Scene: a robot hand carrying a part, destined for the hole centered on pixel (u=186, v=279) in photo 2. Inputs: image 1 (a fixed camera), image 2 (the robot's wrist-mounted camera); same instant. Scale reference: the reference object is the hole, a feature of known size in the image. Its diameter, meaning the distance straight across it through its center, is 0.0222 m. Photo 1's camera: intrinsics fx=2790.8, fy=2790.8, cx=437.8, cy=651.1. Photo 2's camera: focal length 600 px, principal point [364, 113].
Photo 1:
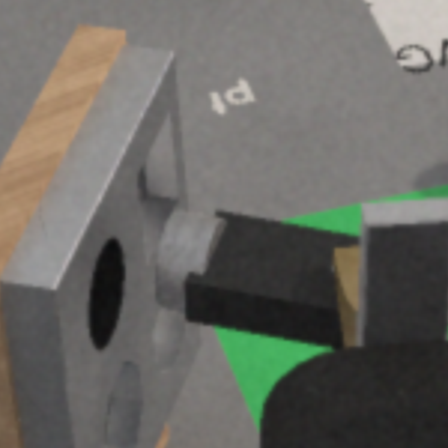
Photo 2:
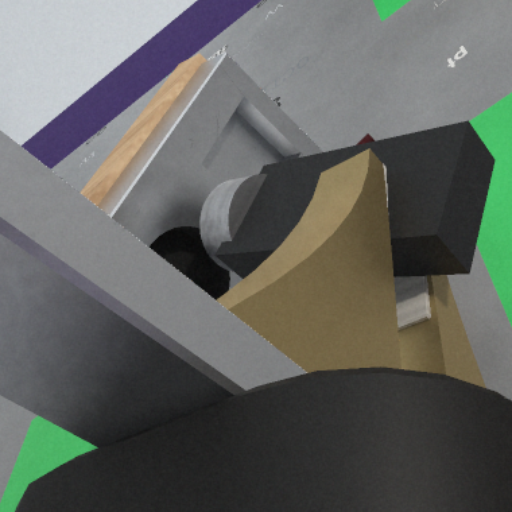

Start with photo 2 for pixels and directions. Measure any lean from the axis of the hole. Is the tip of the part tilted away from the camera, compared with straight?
No

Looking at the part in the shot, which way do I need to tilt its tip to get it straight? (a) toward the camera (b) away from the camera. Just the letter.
b

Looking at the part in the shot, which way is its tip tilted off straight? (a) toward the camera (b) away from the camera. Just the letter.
a

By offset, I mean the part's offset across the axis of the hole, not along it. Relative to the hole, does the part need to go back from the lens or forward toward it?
Forward toward the lens, 7 mm.

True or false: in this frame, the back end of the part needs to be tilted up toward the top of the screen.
True

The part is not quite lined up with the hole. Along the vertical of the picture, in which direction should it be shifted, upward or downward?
Downward
